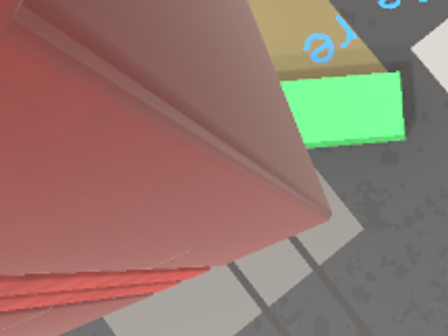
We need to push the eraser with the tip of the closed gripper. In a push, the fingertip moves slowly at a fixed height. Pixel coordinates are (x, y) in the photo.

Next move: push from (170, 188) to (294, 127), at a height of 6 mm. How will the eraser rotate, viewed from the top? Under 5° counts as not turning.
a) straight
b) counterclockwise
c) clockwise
a
